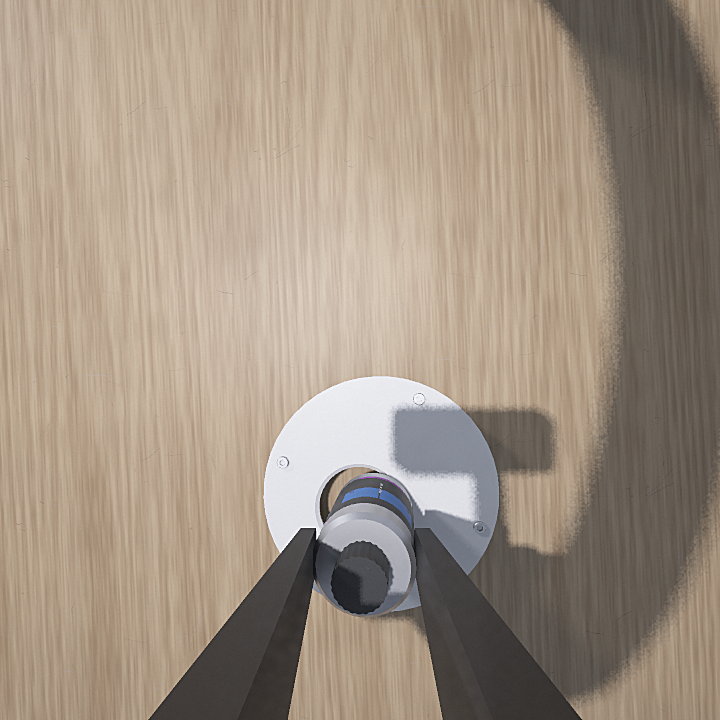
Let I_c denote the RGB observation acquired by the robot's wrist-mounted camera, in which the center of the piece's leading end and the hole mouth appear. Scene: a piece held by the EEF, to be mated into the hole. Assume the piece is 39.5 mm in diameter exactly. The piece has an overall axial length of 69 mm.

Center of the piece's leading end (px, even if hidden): (374, 510)
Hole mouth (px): (359, 508)
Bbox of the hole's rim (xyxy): [318, 467, 399, 548]
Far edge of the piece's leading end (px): (371, 544)
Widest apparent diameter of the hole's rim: 81 px
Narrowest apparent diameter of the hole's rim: 80 px
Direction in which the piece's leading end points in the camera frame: [0.09, 0.01, 1.00]
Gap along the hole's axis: 3.1 mm
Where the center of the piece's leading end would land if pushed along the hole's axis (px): (374, 508)
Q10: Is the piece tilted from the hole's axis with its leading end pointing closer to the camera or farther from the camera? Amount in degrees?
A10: 0°
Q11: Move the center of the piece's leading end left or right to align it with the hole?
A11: Left
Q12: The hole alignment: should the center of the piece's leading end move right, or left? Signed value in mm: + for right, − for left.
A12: -7.8
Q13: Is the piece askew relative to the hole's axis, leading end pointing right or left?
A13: Right
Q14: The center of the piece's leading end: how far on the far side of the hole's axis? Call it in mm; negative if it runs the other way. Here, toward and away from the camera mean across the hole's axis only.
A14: -0.6
